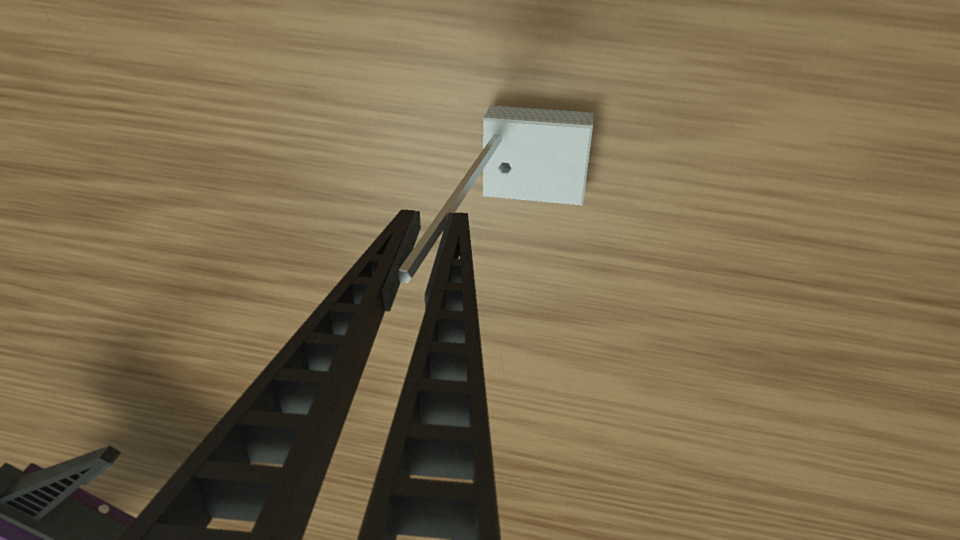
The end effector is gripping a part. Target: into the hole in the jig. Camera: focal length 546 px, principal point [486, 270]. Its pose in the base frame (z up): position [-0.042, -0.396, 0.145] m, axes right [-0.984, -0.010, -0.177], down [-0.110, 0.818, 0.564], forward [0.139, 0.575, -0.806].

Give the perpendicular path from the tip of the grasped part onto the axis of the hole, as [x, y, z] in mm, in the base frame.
[-3.0, 11.3, 0.0]
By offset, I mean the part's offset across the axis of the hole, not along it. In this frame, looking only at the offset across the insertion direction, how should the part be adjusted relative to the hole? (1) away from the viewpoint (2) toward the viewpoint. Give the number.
1
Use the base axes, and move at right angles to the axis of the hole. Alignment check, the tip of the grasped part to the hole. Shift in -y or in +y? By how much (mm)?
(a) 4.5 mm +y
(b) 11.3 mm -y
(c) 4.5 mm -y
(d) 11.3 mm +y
d
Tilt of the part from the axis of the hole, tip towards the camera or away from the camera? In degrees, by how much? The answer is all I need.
3° towards
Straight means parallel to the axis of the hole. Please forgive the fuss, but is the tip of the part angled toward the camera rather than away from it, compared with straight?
Yes
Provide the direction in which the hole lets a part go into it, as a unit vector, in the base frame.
[0.00, 0.00, -1.00]
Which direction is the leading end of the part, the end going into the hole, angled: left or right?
right
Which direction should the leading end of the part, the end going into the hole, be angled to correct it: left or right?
left
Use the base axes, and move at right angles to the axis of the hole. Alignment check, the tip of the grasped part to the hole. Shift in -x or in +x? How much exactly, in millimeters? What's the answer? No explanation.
3.0 mm -x
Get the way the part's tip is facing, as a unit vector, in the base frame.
[-0.09, -0.02, -1.00]
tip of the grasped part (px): [496, 138]
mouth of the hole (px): [505, 168]
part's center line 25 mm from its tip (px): [476, 169]
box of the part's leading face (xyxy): [491, 133, 502, 144]
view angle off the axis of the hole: 26°
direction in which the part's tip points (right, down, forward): [0.27, -0.56, 0.78]
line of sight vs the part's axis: 26°
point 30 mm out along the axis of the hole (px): [490, 207]
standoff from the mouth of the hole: 1.3 mm
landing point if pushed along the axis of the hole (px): [497, 137]
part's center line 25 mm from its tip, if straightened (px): [483, 168]
